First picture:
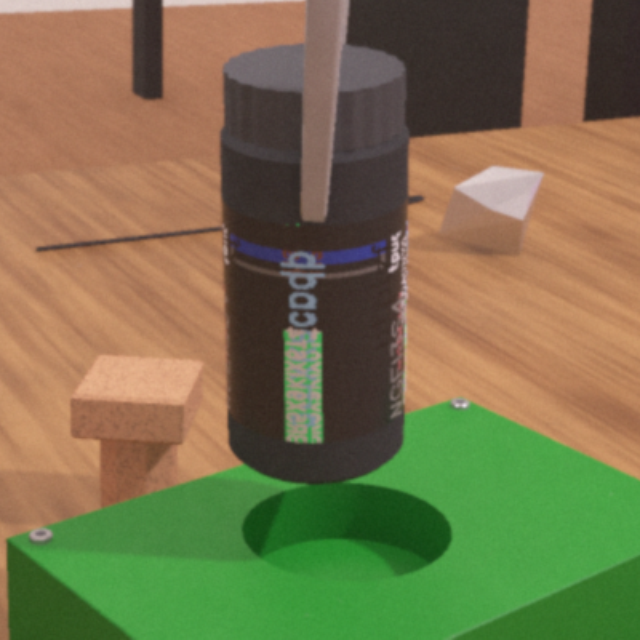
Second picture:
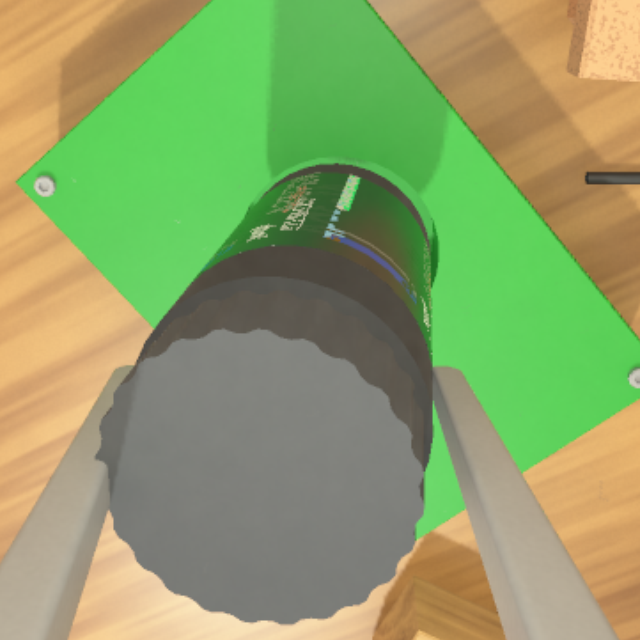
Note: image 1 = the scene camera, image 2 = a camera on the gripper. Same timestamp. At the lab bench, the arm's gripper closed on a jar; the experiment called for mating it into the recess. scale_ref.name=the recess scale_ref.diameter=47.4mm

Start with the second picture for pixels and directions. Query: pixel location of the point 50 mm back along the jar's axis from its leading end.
[301, 350]
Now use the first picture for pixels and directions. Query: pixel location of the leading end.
[316, 444]
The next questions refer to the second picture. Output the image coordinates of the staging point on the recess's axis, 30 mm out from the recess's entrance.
[334, 303]
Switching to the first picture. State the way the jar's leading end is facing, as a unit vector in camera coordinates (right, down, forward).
[-0.01, 0.93, 0.35]
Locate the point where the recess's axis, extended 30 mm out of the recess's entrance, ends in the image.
[351, 405]
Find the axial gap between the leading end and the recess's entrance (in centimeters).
2.05 cm
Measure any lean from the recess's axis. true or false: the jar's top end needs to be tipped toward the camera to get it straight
false
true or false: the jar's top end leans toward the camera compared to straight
true
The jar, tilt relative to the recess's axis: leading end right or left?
right
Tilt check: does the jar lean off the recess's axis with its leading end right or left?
right
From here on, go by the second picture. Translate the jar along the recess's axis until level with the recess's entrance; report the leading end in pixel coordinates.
[337, 224]
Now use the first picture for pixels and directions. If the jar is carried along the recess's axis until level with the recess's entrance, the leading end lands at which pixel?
[313, 527]
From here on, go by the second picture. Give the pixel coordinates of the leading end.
[335, 253]
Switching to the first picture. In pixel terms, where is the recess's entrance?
[347, 529]
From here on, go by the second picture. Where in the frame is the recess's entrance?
[337, 255]
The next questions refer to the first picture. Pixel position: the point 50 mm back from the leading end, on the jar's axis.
[315, 234]
